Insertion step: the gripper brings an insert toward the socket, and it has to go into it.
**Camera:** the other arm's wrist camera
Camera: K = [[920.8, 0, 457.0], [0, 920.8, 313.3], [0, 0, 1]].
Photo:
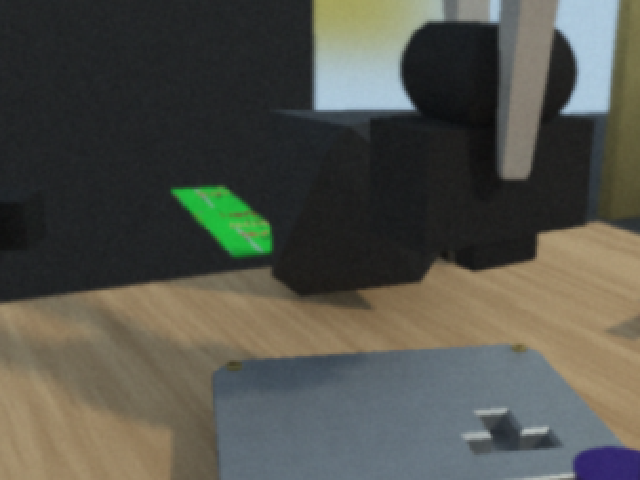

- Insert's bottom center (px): [478, 256]
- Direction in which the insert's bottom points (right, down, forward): [-0.04, 0.94, 0.34]
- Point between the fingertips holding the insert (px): [489, 170]
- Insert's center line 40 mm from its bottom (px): [489, 63]
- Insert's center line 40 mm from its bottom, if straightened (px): [489, 63]
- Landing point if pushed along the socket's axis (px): [469, 425]
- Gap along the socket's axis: 40.1 mm
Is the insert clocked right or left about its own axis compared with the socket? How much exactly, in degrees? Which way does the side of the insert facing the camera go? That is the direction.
Right, 24°
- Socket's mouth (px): [504, 429]
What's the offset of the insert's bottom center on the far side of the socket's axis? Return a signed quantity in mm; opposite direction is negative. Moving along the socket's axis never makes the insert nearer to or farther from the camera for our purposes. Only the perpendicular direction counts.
0.8
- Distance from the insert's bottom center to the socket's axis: 8.0 mm
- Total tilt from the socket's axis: 0°
